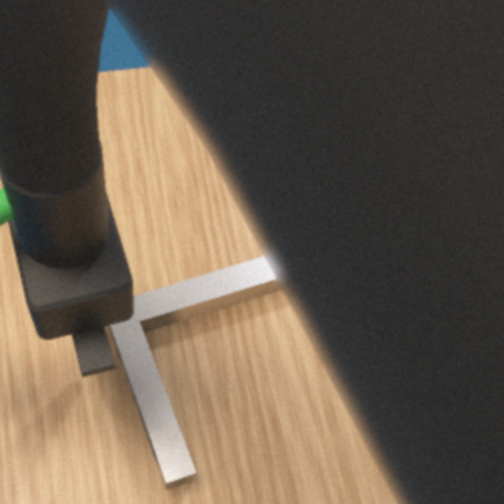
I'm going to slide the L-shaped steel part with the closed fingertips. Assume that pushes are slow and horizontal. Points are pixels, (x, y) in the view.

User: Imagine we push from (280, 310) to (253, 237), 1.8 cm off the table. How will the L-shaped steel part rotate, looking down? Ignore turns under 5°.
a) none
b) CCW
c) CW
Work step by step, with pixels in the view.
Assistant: In the view, it goes mostly up.
The center of mass is at (189, 335).
The push's line passes right of the center of mass.
Pushing up, right of the center of mass, turns it counterclockwise.
Answer: b
